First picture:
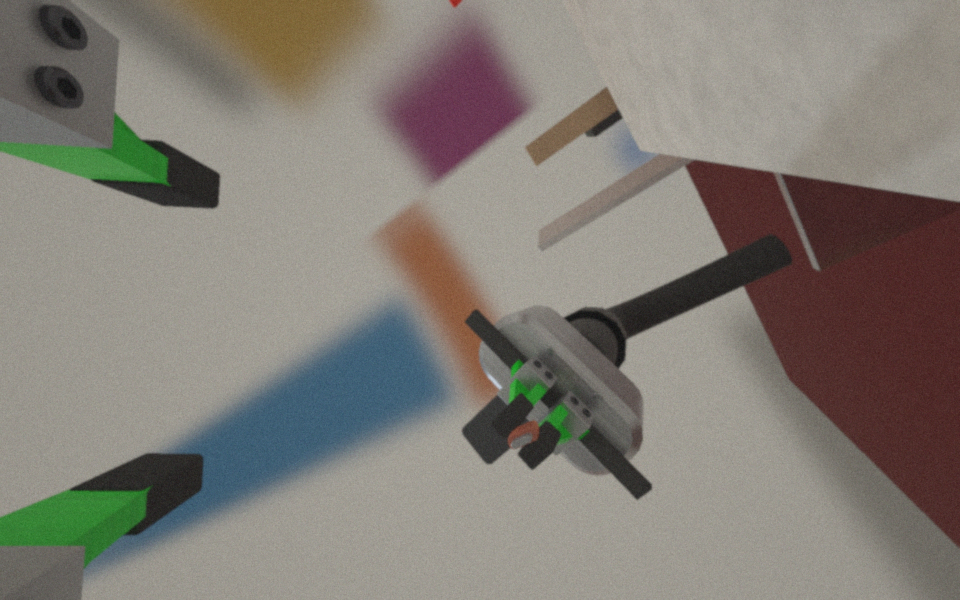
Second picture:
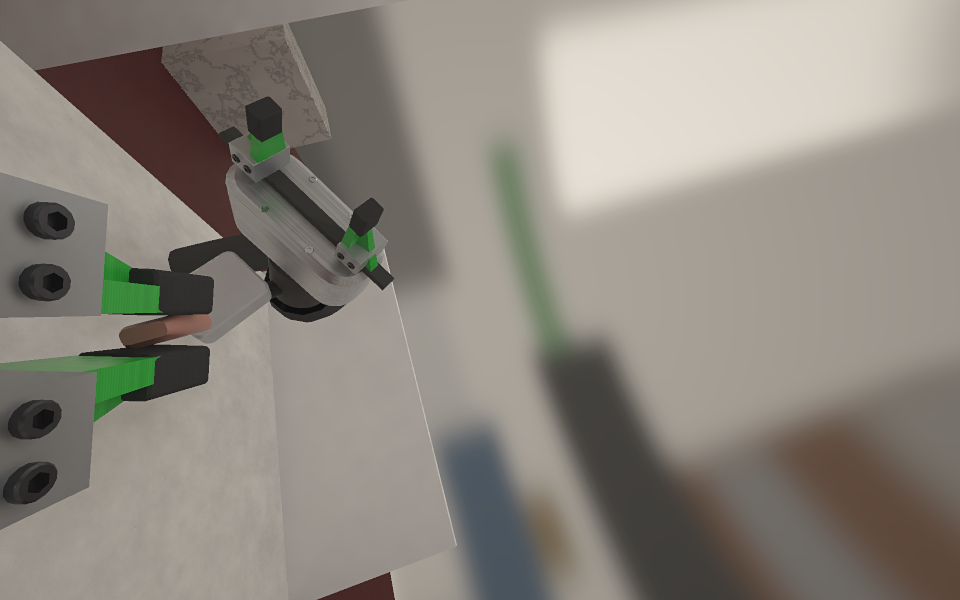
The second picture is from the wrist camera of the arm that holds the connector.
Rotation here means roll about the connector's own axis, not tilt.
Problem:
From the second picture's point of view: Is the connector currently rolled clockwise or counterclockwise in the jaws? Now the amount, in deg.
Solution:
20 degrees counterclockwise
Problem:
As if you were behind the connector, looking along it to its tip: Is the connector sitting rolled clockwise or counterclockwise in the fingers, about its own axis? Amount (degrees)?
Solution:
20 degrees counterclockwise
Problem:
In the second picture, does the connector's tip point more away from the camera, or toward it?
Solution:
away
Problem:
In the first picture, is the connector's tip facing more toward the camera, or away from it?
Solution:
toward
